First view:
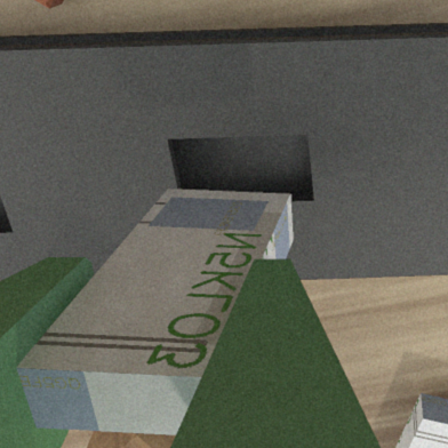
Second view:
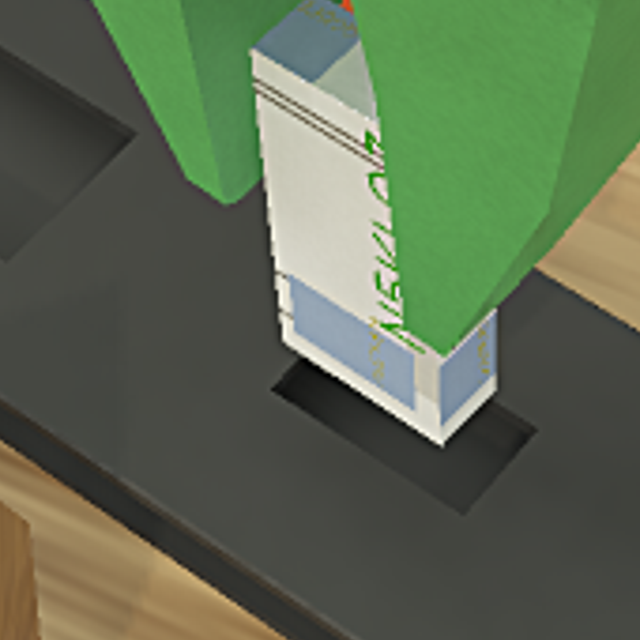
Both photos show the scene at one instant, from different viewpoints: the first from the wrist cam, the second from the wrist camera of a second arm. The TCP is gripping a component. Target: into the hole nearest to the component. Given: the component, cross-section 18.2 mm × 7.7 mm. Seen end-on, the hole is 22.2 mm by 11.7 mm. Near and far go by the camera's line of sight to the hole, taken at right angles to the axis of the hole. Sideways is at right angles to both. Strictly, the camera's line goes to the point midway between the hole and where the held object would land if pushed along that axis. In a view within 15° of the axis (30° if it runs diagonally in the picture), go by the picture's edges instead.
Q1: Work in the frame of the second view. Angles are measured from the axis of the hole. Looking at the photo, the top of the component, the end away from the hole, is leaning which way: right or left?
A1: left
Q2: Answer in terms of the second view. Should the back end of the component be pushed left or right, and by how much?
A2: Right, 3°
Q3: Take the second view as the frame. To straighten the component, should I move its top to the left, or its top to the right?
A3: Top to the right
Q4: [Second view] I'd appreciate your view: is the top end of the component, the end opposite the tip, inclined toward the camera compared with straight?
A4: No
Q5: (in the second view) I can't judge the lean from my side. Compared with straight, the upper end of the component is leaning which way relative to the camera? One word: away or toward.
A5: away
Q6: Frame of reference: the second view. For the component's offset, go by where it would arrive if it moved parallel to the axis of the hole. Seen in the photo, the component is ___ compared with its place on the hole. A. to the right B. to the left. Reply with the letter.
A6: B
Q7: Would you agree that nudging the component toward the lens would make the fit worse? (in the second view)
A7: Yes
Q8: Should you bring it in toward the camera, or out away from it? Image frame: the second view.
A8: Out away from it
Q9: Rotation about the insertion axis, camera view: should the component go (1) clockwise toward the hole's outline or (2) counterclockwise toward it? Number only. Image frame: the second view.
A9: 2
